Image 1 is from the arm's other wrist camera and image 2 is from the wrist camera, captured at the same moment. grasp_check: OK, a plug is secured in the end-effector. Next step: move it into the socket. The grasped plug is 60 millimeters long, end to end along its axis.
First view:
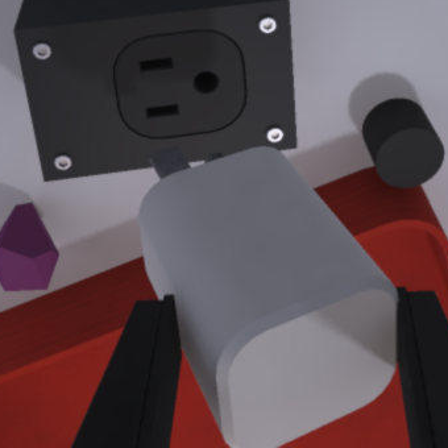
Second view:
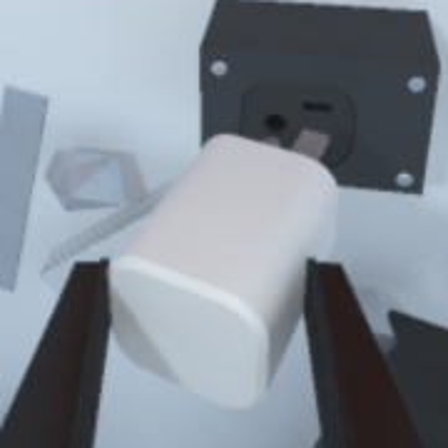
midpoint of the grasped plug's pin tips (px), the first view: (188, 168)
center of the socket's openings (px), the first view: (181, 85)
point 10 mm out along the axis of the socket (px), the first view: (183, 108)
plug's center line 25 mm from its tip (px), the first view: (232, 238)
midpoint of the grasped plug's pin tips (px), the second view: (295, 150)
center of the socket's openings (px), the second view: (296, 125)
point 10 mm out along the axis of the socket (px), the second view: (295, 147)
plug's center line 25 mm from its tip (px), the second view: (255, 215)
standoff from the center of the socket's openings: 21.7 mm
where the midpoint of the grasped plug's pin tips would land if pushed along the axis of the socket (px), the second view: (299, 100)
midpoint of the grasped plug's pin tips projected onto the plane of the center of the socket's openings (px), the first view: (183, 114)

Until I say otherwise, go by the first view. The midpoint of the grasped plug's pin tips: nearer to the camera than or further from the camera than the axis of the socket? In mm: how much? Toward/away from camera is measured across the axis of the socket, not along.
8.0 mm further

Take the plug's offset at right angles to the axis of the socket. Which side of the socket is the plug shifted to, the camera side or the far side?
The far side, 8.0 mm.
